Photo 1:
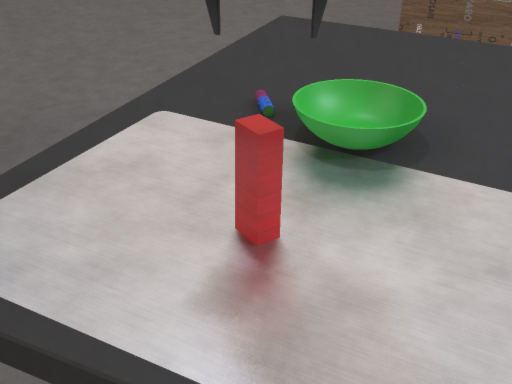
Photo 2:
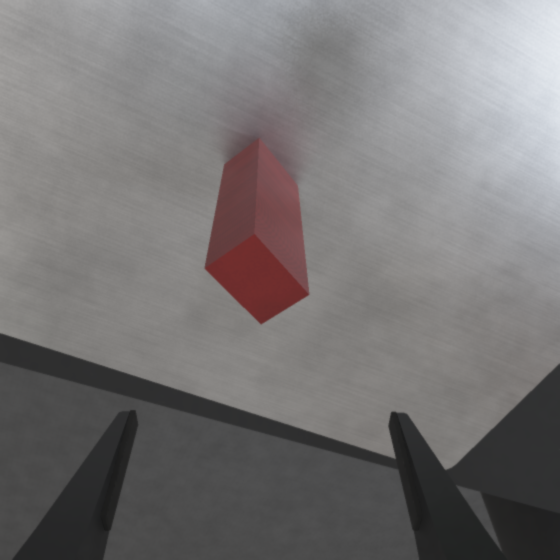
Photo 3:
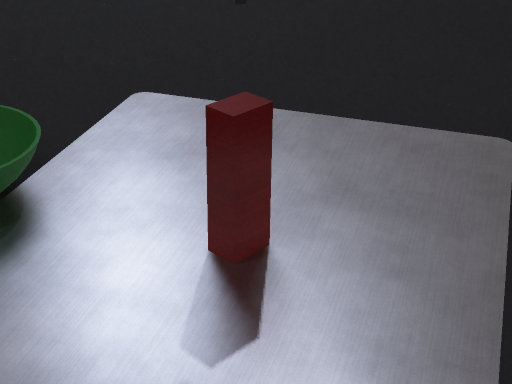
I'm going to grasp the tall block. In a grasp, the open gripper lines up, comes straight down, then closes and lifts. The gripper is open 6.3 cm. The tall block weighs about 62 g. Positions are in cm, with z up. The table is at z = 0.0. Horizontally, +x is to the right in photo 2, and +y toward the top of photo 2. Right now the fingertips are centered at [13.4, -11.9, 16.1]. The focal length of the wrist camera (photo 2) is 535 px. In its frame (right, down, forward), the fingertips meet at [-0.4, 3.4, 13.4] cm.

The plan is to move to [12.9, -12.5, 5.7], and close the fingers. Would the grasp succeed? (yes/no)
yes

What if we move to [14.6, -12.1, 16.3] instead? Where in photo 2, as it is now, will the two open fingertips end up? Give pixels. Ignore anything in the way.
[186, 425] and [437, 426]

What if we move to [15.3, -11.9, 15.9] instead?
[215, 408] and [461, 409]
